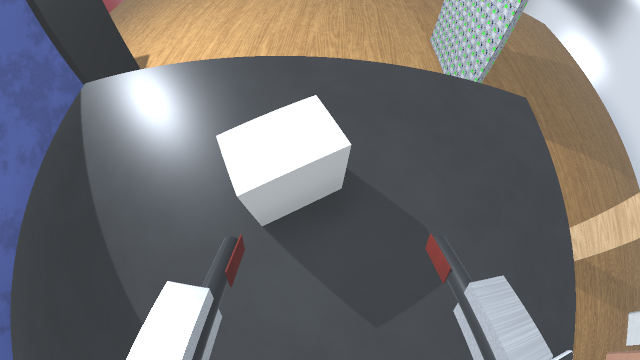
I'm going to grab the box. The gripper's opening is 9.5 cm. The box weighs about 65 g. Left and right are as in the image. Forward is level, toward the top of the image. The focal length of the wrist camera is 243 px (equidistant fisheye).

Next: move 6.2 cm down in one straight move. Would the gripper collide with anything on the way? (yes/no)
no

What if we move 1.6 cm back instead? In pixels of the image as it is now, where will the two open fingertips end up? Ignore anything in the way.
(241, 273) and (430, 271)

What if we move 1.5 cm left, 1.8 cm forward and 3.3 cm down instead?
(238, 224) and (382, 225)

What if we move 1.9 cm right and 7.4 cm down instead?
(293, 259) and (410, 257)
